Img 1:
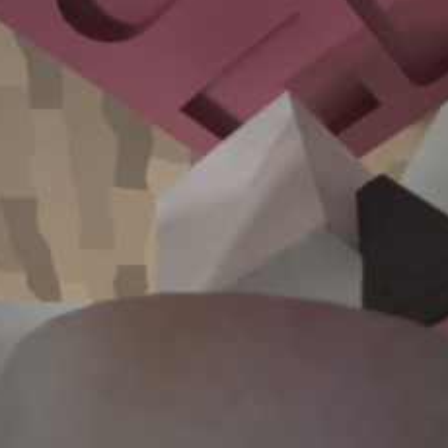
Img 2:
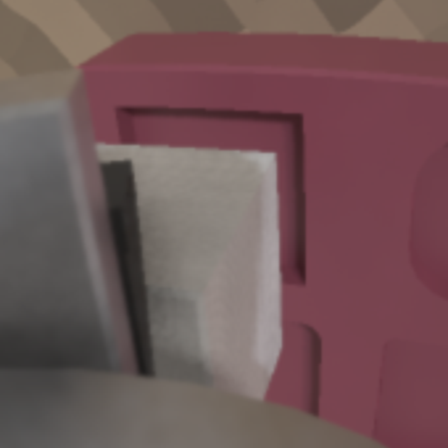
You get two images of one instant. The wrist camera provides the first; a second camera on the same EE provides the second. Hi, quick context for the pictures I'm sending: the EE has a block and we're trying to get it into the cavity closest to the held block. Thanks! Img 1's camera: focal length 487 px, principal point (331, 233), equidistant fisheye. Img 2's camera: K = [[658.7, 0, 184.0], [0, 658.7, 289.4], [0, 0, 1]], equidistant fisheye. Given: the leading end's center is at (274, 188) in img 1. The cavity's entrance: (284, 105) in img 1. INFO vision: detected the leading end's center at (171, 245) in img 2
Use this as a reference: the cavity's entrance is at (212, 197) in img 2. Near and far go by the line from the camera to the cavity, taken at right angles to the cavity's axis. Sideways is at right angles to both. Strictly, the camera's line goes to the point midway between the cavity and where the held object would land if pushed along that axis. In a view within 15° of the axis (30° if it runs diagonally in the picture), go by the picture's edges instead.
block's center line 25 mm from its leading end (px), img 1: (293, 277)
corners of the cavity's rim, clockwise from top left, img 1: (178, 109), (297, 11), (382, 104), (275, 178)
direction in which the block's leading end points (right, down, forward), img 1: [-0.23, -0.76, 0.62]
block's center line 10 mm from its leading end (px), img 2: (149, 279)
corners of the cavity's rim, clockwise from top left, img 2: (114, 106), (303, 114), (305, 286), (140, 264)
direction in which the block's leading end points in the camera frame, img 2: [0.34, -0.60, 0.73]
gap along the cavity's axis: 28.9 mm
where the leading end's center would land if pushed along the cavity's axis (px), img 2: (225, 172)
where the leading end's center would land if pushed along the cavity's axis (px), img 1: (258, 111)

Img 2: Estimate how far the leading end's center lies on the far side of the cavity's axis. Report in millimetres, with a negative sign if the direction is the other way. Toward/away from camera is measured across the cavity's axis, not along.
-7.0

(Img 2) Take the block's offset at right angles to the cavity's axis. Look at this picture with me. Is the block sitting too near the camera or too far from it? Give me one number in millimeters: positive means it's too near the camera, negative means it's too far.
+7.0 mm

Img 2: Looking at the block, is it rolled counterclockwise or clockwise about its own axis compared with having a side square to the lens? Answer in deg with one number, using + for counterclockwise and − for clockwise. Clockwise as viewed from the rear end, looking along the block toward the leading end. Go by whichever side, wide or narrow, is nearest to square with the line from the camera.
+33
